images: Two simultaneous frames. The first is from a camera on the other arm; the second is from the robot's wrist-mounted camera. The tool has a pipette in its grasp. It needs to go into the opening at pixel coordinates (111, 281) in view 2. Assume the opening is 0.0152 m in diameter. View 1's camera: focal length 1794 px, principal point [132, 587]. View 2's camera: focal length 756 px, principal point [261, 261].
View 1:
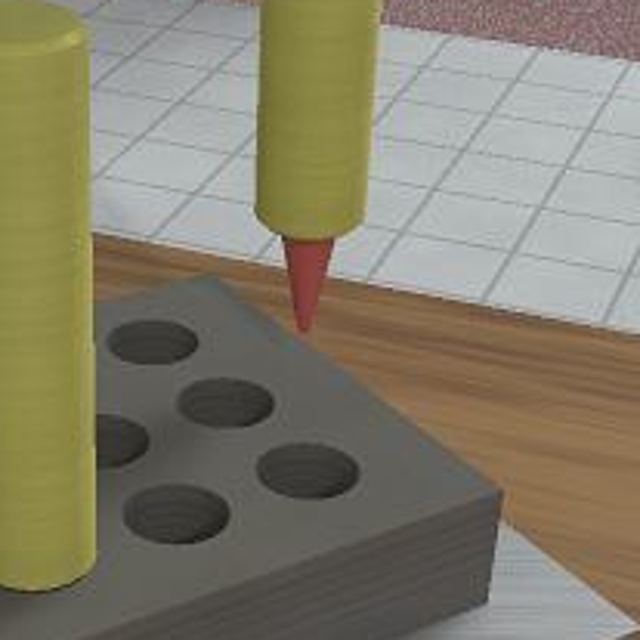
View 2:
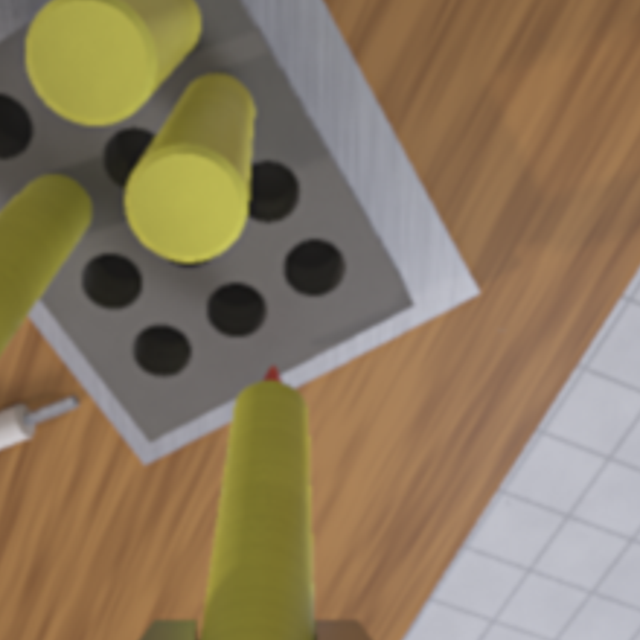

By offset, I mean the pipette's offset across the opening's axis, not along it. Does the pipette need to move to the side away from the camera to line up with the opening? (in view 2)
No
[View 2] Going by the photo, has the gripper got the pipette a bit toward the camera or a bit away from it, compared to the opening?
A bit away from the camera, 11 mm.
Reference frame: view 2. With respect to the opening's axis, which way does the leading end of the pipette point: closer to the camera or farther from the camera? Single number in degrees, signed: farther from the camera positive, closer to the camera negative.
+0.3
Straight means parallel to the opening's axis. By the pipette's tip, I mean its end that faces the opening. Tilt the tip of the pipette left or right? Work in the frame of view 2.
Left
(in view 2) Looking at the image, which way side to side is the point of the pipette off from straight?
Right
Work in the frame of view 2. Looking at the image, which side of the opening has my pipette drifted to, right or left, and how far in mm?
Right, 43 mm
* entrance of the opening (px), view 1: [176, 513]
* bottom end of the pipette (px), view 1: [303, 331]
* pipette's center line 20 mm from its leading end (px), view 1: [310, 212]
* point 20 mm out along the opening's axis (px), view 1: [178, 388]
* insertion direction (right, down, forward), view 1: [0.00, 0.80, 0.59]
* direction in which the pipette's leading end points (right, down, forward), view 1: [0.01, 0.78, 0.62]
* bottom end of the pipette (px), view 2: [273, 368]
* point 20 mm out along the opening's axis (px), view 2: [94, 317]
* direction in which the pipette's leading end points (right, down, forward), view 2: [0.04, -0.35, 0.94]
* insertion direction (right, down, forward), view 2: [0.00, -0.36, 0.93]
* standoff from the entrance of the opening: 8 mm
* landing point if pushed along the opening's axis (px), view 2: [272, 354]
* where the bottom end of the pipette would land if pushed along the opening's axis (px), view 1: [301, 373]
